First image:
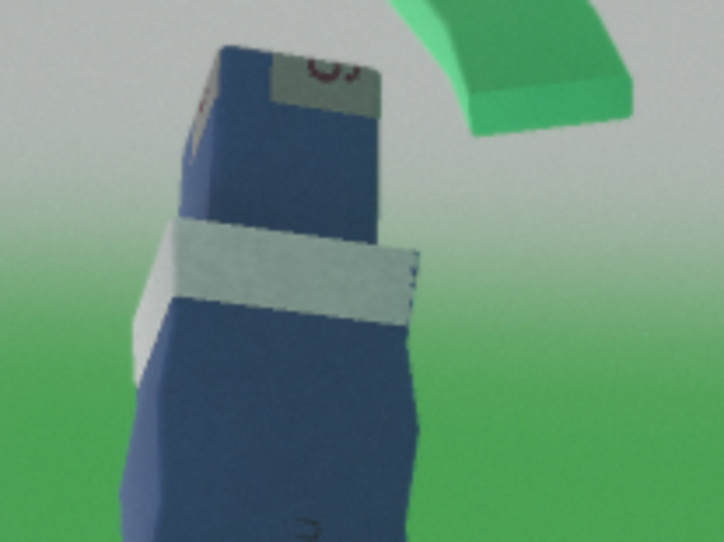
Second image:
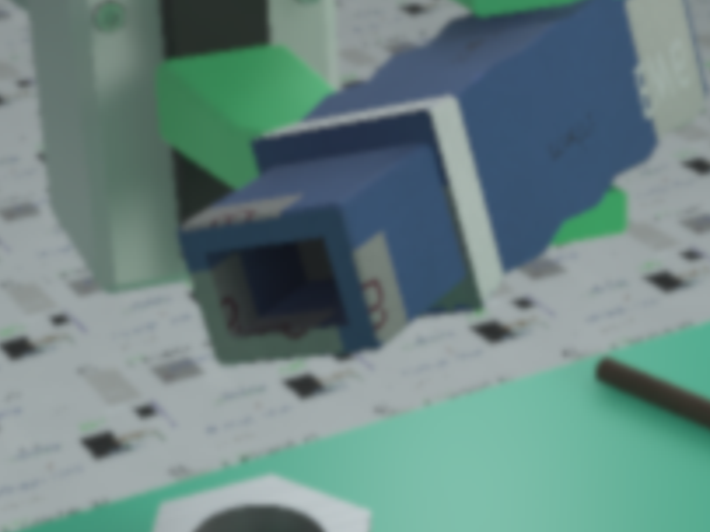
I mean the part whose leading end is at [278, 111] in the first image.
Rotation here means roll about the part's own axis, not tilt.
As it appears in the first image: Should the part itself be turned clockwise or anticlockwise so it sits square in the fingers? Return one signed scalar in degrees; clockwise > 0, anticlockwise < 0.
-15

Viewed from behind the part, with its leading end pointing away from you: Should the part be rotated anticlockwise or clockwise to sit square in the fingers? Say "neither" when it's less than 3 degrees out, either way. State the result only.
anticlockwise
